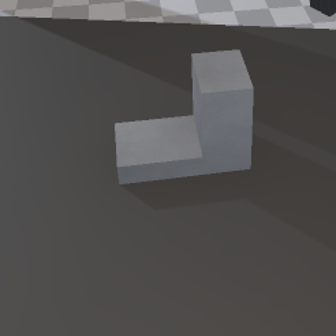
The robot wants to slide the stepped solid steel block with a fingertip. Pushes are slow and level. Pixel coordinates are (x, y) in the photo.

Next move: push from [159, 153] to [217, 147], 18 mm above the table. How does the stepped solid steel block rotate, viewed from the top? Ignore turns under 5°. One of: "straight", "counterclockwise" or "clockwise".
counterclockwise
